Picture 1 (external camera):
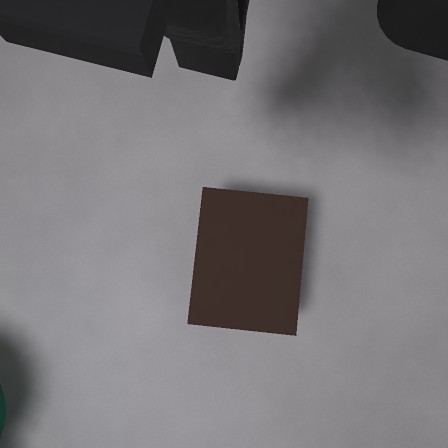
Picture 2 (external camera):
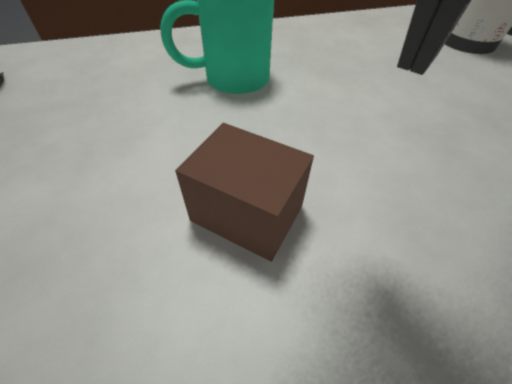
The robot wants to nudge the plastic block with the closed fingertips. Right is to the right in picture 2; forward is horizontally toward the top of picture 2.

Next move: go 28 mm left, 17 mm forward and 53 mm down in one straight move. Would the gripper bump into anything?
No.
